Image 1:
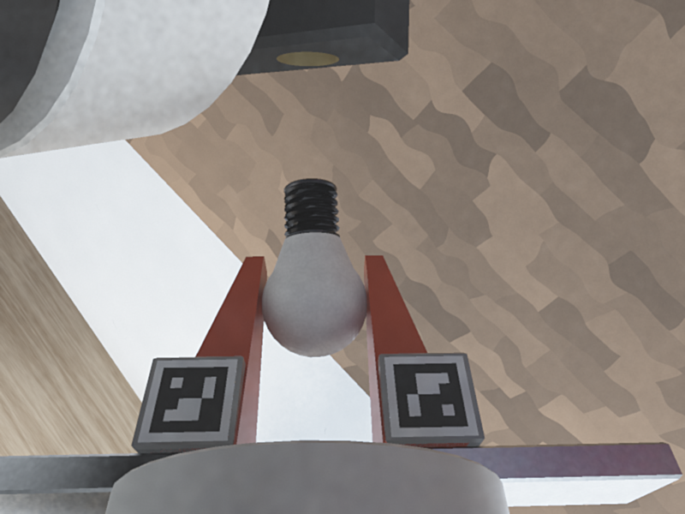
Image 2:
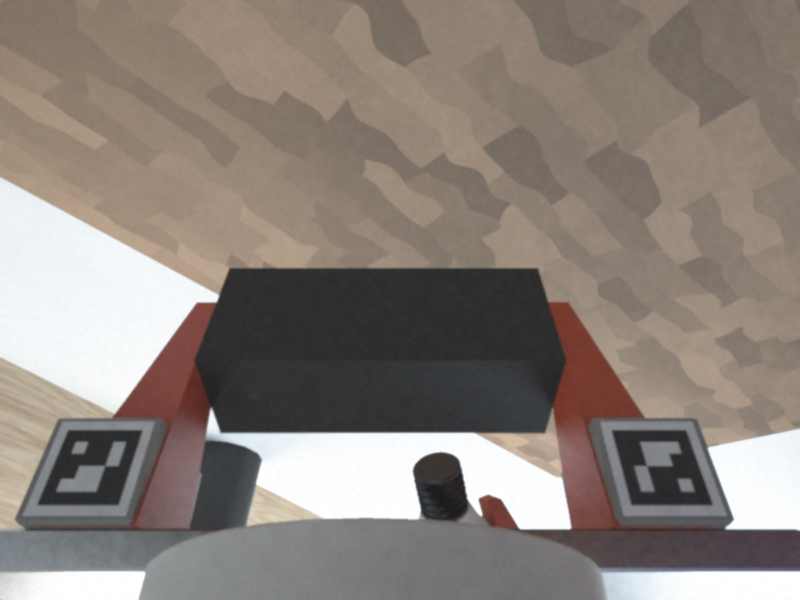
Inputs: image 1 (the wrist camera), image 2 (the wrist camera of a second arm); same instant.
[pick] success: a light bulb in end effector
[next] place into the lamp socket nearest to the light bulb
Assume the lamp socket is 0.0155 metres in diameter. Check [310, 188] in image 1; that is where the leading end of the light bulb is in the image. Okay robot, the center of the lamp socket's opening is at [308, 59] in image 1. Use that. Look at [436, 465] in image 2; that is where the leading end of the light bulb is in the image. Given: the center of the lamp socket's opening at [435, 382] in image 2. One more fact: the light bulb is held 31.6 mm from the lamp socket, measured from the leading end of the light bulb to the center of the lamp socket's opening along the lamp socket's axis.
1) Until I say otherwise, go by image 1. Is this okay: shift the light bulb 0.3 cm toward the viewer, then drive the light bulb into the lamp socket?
No. That move goes the wrong way. Swing the light bulb's rear end 24° away from the viewer, pivoting on its leading end. Move the light bulb 0.3 cm away from the viewer. Then slide it straight in.
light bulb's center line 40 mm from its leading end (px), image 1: [316, 347]
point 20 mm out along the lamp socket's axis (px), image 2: [432, 432]
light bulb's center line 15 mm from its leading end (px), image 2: [445, 510]
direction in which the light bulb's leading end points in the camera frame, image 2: [-0.20, -0.93, -0.32]
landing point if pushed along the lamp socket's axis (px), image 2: [442, 390]
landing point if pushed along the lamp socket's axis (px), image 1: [308, 56]
